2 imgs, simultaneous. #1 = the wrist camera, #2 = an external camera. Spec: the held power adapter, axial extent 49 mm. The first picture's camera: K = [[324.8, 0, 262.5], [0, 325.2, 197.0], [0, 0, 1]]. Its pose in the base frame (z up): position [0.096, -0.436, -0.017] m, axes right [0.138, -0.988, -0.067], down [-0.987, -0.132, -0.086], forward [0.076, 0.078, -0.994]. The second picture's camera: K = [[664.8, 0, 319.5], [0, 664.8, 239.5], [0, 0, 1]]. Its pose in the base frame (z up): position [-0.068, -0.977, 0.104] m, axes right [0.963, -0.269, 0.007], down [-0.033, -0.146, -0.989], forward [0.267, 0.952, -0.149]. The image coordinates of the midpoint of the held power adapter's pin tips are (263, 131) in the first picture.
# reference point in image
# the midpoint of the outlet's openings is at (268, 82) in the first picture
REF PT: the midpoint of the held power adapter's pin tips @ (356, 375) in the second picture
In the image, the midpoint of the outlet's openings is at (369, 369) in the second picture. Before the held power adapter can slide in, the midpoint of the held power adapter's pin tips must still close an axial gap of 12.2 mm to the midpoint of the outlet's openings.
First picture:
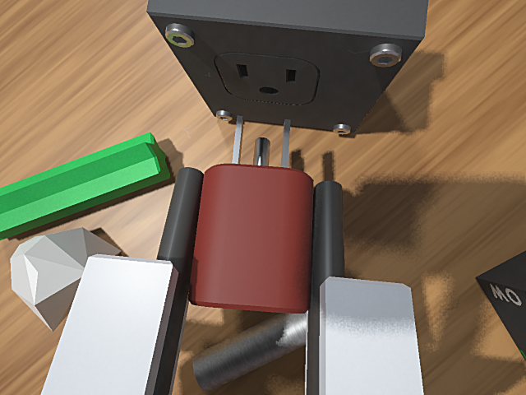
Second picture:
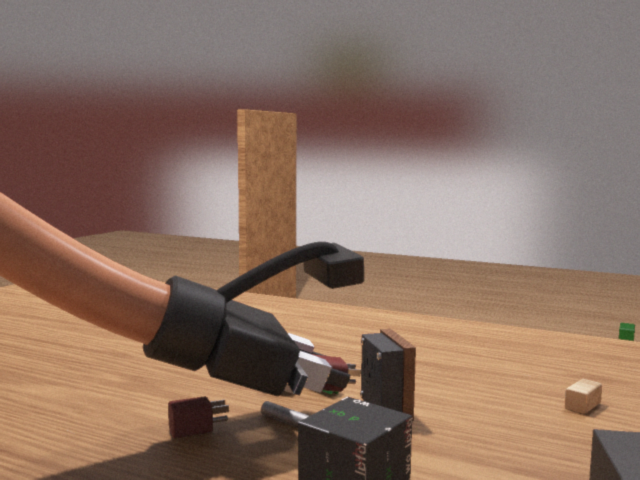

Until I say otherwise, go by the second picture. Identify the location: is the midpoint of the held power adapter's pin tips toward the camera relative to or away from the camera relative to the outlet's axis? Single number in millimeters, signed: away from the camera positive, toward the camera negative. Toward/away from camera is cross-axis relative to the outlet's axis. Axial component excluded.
2

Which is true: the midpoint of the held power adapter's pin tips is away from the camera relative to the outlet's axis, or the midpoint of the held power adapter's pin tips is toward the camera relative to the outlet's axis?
away

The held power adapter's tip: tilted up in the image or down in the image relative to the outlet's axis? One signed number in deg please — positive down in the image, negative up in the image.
9

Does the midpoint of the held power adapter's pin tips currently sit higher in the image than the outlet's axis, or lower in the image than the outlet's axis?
lower

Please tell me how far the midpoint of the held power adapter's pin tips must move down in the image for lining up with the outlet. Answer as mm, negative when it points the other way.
-5

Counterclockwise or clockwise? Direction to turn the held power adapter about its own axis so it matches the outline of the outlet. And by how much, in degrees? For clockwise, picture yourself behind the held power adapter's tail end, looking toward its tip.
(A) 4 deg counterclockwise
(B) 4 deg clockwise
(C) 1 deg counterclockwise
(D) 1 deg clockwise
A

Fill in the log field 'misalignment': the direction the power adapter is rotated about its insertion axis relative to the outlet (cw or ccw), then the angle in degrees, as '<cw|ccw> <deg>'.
cw 4

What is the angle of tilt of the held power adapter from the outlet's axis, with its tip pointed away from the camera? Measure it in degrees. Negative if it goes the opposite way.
8

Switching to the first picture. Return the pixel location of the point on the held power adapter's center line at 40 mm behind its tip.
(251, 272)

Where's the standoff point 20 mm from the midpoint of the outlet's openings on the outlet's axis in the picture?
(258, 153)

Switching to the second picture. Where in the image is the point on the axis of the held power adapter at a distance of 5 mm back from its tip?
(351, 375)

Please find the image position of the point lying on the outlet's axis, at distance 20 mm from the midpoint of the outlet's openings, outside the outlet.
(348, 370)

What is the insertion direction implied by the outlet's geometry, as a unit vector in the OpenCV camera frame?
[0.96, -0.03, 0.27]

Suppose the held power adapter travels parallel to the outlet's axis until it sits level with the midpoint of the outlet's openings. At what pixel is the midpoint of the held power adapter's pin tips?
(369, 374)

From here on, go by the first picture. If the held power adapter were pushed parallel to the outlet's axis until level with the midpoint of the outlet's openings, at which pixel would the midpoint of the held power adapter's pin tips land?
(269, 90)
